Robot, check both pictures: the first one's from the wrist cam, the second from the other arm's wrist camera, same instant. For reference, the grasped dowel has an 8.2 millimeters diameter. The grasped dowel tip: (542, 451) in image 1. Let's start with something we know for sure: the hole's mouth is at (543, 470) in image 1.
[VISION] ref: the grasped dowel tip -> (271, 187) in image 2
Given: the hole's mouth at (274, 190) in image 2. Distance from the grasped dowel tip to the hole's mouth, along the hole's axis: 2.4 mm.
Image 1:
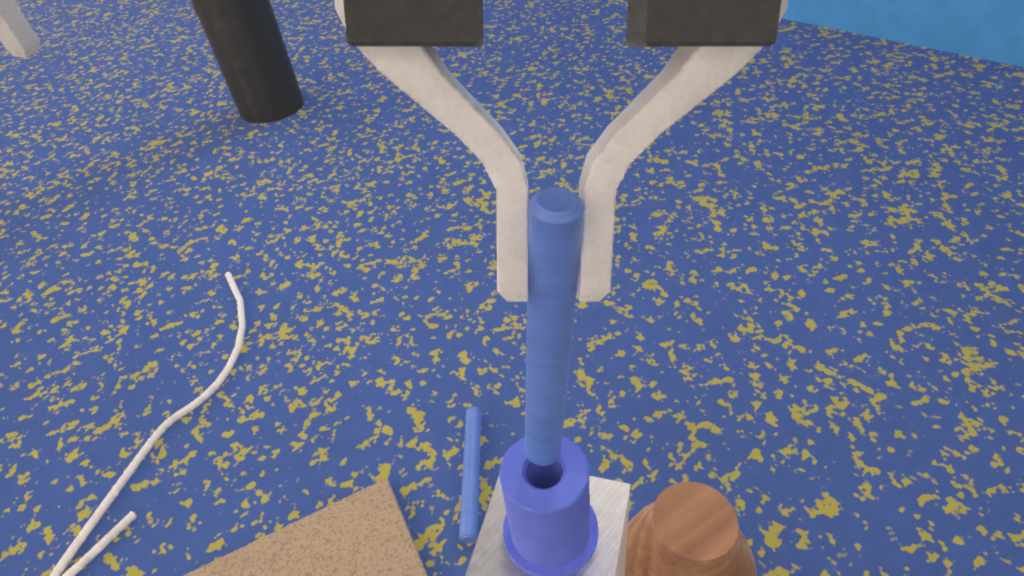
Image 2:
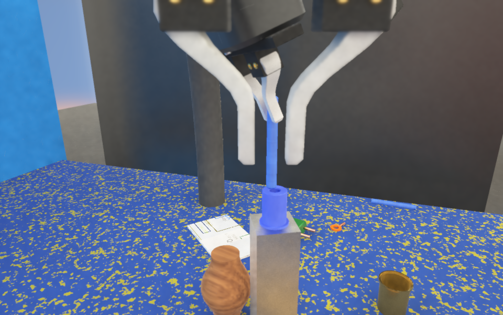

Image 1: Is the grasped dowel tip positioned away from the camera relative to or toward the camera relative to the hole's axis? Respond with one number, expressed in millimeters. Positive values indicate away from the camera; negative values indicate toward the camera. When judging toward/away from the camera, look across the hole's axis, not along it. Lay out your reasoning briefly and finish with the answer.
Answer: Image 1: tip at (542, 451), hole at (543, 470)
Image 2: tip at (271, 187), hole at (274, 190)
Let g be the gap along the axis, d the offset away from image 1's camera, and s the offset to the right in image 1
s ≈ 0.1 mm
In image 1 it looks 3.9 mm out along the axis: 0.52 g + 0.86 d = 3.9
In image 2 it looks 1.5 mm out along the axis: 0.92 g - 0.22 d + 0.33 s = 1.5
Solving: g = 2.3 mm, d = 3.1 mm
=> 3.1
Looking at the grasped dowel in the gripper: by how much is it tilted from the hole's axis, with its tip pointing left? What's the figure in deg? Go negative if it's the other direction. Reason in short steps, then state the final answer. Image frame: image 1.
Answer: Tip at (542, 451)
50 mm back along its center line: (551, 298)
If it were straight, that would be at (525, 289)
The difference has a component of 25.0 px right
At about 5.92 px/mm, that's 25.0 / 5.92 = 4.2 mm
Its rear end leans asin(4.2 / 50) = 5° that way, so its tip points left
=> 5
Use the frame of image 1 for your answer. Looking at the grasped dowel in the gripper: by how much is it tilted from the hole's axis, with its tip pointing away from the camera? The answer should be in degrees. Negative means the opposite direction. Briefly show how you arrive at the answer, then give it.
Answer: If it were straight, the grasped dowel would be seen about 33° from end-on
It's seen about 30° from end-on
Its rear end leans 33 - 30 = 3° toward the camera, so its tip points away from the camera
=> 3
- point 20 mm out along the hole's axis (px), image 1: (538, 416)
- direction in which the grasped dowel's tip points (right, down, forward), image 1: [0.00, 0.70, 0.72]
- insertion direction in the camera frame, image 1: [0.09, 0.73, 0.68]
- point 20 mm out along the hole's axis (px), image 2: (275, 166)
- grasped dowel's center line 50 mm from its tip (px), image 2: (272, 124)
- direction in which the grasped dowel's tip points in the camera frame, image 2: [0.00, 0.98, 0.21]
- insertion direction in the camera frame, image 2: [0.00, 0.95, 0.31]
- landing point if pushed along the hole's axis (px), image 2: (271, 190)
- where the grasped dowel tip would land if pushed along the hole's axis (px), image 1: (543, 457)
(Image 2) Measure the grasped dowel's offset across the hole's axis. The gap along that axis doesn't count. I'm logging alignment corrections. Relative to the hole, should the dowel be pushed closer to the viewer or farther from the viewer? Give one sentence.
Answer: It should be pushed farther from the viewer.
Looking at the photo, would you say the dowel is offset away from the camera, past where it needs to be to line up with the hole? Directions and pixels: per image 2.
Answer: No
